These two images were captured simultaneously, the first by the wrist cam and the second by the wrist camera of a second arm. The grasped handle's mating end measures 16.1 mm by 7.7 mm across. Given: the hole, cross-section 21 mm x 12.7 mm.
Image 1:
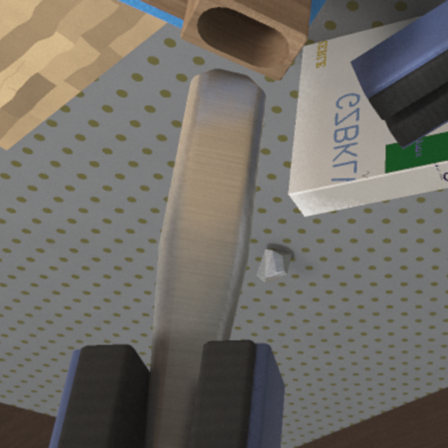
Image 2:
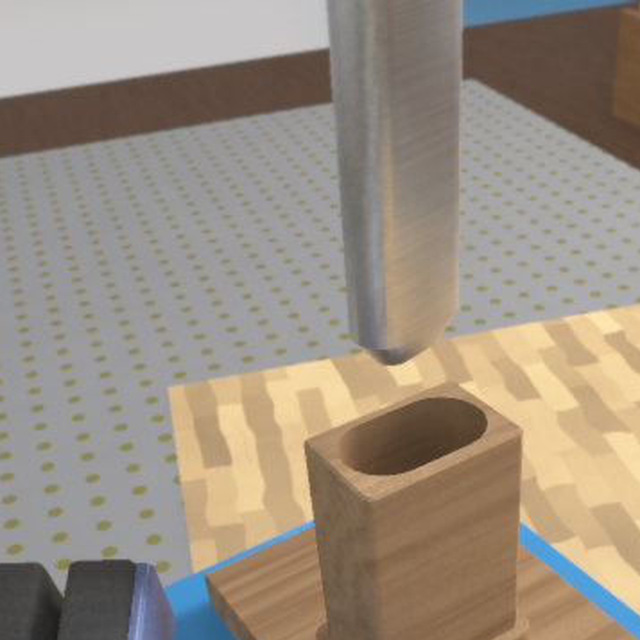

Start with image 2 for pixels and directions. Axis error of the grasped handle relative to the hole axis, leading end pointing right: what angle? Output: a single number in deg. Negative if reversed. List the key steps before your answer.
Leading end at (405, 347)
30 mm back along its center line: (398, 99)
If it were straight, that would be at (393, 96)
The difference has a component of 5.4 px right
At about 9.54 px/mm, that's 5.4 / 9.54 = 0.6 mm
Its back end leans asin(0.6 / 30) = 1° that way, so its leading end points left
=> -1
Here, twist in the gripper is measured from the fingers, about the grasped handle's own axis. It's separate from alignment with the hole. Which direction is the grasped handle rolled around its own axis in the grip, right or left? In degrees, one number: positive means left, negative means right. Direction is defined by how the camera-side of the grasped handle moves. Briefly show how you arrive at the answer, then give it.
Across its leading end, its midline runs from (391, 341) to (419, 353)
Square in the fingers, that would run from (388, 344) to (423, 350)
So it's rolled about 20° left
=> 20
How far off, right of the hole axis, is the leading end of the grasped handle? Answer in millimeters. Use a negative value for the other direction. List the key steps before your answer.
Leading end at (405, 347), hole at (413, 434)
Gap along the axis ≈ 11.6 mm
Pushed straight in, it lands at (409, 425)
Its miss has a component of 3.1 px left
Scale that way ≈ 7.66 px/mm
Offset = 3.1 / 7.66 = 0.4 mm
=> -0.4
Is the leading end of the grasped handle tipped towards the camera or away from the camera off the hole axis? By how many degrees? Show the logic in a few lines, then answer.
If it were straight, the grasped handle would be seen about 61° from end-on
It's seen about 59° from end-on
Its back end leans 61 - 59 = 2° towards the camera, so its leading end points away from the camera
=> 2 degrees away
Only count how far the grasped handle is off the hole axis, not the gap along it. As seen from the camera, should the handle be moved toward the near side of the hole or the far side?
near
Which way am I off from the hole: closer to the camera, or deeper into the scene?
Deeper into the scene.
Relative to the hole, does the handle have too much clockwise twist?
No.
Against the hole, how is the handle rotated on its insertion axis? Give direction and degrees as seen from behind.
Anticlockwise 14°
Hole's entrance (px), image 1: (244, 38)
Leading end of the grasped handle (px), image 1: (230, 79)
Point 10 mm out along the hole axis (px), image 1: (239, 69)
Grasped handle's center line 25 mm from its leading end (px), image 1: (217, 164)
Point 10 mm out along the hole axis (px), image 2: (409, 367)
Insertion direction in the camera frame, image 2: [0.06, 0.79, 0.61]
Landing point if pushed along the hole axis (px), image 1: (237, 43)
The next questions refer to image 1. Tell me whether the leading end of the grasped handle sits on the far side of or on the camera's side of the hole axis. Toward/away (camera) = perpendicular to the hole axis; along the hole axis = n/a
Far side
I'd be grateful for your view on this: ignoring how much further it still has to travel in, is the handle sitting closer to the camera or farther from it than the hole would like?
farther
